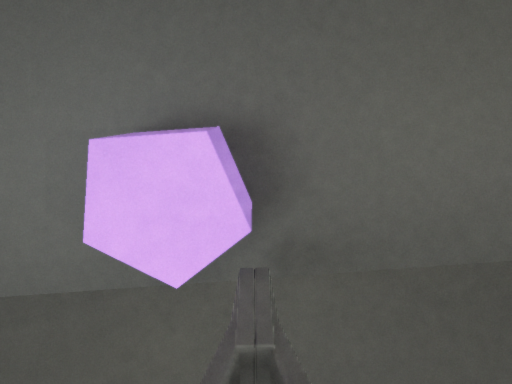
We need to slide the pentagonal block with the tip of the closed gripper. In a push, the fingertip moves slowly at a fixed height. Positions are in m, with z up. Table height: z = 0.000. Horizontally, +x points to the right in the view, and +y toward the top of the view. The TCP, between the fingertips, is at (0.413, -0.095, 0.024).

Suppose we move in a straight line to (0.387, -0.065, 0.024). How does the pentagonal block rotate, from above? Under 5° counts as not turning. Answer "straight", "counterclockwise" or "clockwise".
straight

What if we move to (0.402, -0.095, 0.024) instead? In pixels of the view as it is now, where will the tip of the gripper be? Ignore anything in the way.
(233, 285)

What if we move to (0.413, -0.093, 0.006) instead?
(255, 261)

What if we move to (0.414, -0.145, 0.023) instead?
(257, 359)
